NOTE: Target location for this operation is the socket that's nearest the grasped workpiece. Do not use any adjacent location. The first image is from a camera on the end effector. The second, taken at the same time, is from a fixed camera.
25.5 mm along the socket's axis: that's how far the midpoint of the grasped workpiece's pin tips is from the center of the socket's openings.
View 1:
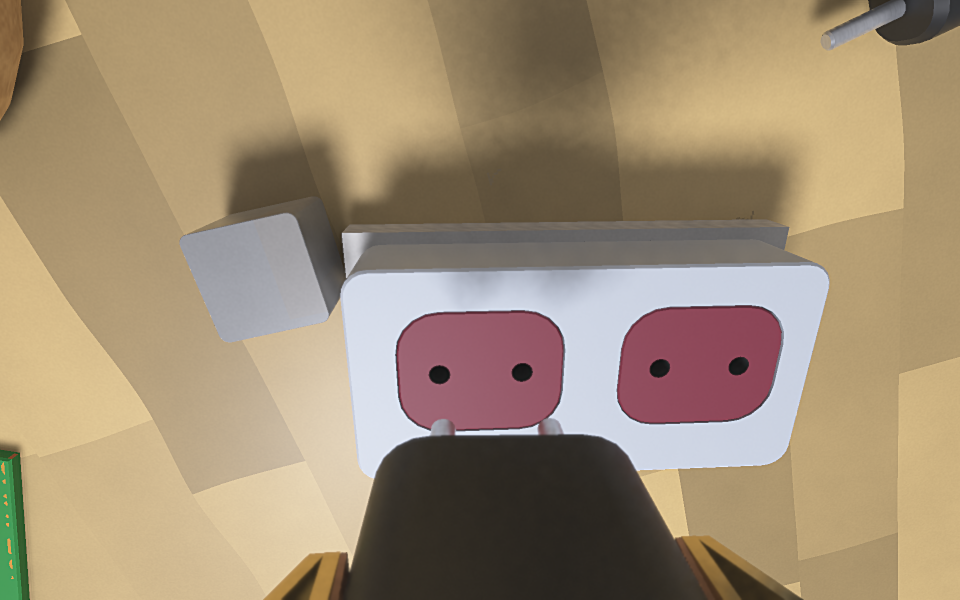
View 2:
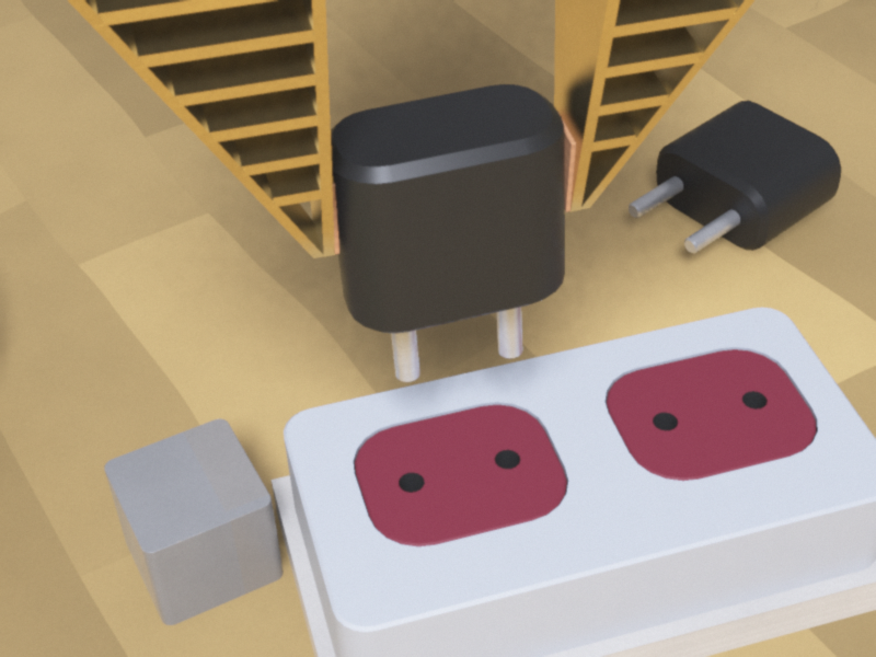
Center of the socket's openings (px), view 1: (481,373)
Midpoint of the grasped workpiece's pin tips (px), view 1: (496,427)
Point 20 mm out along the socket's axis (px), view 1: (487,423)
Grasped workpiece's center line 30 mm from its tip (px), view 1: (513,556)
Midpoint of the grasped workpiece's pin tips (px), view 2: (459,363)
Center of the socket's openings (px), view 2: (459,470)
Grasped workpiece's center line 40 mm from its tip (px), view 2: (446,176)
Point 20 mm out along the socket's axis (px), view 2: (458,397)
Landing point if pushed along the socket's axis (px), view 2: (461,458)
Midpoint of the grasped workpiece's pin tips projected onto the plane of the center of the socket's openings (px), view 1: (486,362)
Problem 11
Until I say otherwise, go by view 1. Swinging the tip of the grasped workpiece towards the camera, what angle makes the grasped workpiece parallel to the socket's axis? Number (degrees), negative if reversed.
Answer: +4
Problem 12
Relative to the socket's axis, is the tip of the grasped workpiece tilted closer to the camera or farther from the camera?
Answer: Farther
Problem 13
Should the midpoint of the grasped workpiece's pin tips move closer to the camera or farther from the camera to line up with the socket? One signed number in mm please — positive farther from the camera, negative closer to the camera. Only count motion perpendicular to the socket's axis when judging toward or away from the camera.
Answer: +3
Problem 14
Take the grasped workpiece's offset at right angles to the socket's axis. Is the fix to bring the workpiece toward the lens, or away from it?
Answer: Away from the lens, 3 mm.
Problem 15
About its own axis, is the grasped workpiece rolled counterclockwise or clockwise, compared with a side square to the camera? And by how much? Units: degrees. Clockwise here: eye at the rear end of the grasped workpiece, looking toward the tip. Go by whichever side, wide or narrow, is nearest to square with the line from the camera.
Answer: Clockwise, 8 deg
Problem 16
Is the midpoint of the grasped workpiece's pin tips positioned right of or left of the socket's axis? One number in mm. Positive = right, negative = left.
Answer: +2
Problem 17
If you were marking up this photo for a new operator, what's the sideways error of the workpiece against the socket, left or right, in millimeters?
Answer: Right, 2 mm
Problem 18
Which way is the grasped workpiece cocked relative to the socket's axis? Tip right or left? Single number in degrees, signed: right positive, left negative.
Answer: +1
